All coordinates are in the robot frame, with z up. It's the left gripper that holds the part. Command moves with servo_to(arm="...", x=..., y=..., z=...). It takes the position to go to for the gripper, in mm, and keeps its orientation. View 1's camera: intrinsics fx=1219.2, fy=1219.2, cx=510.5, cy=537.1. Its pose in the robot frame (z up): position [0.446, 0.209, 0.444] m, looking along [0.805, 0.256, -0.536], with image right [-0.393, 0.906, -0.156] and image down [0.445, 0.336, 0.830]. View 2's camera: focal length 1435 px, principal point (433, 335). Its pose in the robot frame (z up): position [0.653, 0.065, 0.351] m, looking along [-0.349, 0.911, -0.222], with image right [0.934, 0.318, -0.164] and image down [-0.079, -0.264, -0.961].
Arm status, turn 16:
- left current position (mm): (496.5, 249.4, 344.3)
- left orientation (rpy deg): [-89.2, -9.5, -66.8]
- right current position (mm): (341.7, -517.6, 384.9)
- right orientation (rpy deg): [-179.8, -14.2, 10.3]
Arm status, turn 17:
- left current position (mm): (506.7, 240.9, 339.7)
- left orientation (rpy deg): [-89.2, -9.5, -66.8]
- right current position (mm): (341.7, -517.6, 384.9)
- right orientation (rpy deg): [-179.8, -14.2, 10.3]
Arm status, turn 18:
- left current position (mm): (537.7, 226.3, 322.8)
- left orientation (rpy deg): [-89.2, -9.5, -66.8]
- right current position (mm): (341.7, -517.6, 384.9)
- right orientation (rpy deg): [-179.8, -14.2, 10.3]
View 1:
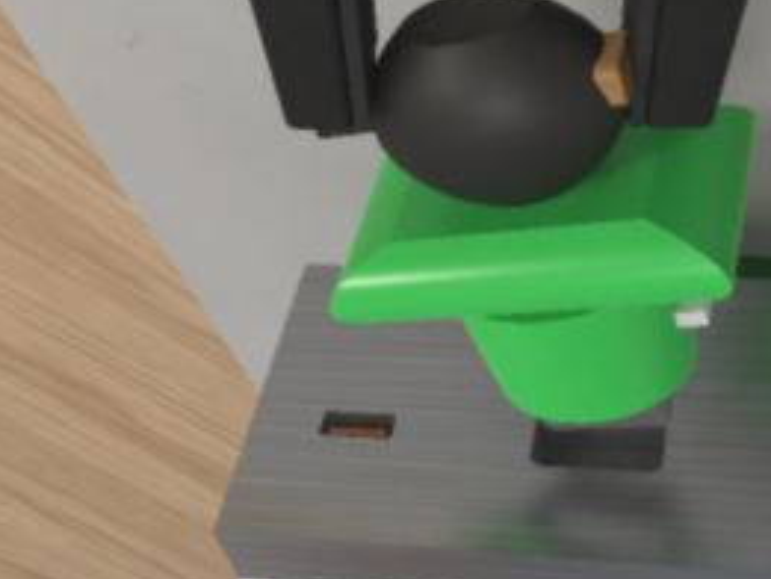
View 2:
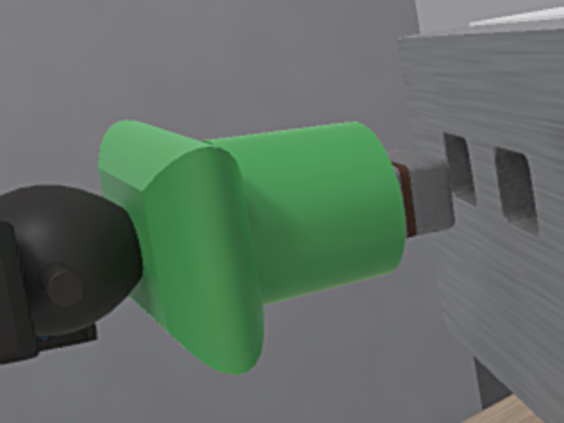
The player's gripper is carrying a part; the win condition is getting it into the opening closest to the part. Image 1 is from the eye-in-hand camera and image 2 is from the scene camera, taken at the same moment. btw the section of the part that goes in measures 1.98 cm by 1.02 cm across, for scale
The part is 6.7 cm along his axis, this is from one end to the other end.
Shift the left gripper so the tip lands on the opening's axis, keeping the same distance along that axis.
servo_to(arm="left", x=539.1, y=223.9, z=320.1)
